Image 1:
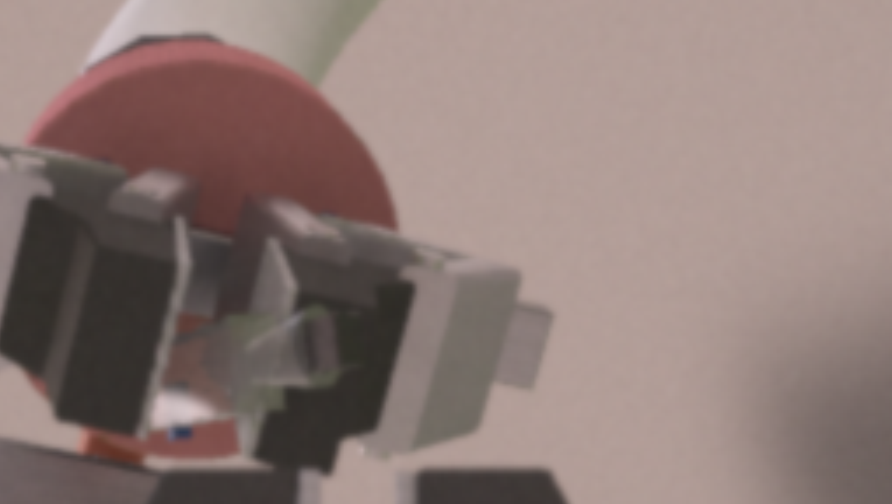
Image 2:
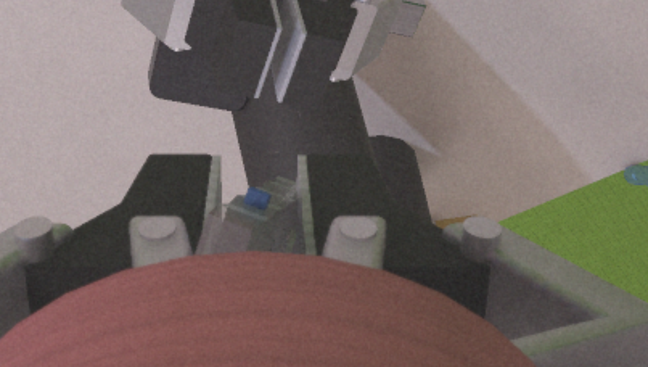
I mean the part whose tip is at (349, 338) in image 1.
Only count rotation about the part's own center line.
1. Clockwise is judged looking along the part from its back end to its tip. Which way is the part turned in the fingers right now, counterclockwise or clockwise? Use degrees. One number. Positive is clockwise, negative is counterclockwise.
+18
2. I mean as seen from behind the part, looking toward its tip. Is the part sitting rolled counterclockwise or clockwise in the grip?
clockwise
